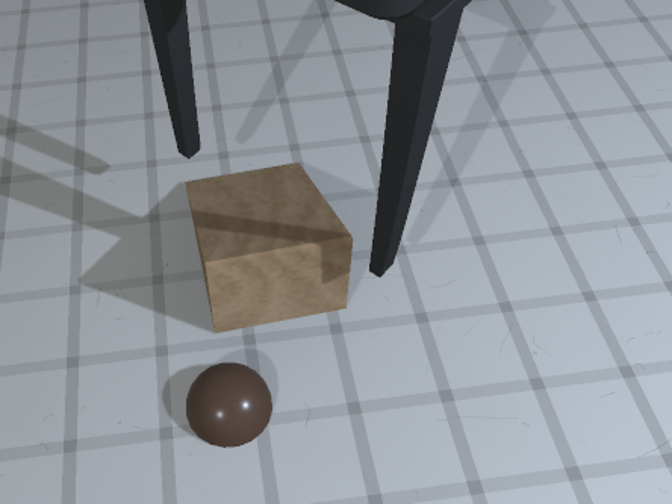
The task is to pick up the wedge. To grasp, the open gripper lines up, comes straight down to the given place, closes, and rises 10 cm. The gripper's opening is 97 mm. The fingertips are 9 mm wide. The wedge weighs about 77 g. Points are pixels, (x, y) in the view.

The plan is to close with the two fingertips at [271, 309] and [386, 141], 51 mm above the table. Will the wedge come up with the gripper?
No.
